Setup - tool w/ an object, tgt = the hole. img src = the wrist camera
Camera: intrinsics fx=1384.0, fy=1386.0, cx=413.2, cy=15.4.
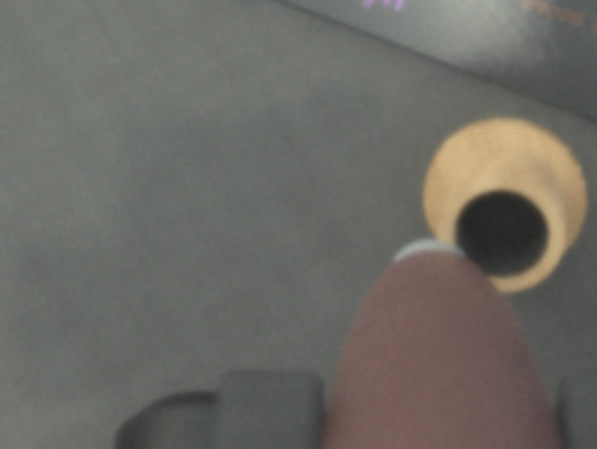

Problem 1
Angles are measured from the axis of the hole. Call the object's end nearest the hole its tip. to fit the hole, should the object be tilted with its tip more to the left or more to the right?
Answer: right
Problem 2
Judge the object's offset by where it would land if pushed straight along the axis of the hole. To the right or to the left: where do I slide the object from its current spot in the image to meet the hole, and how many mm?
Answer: To the right, 5.6 mm
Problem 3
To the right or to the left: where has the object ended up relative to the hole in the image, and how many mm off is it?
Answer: To the left, 5.6 mm
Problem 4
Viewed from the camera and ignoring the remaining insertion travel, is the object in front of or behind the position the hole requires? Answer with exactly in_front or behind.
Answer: behind
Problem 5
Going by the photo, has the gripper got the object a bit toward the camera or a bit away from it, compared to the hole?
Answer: A bit away from the camera, 4.1 mm.
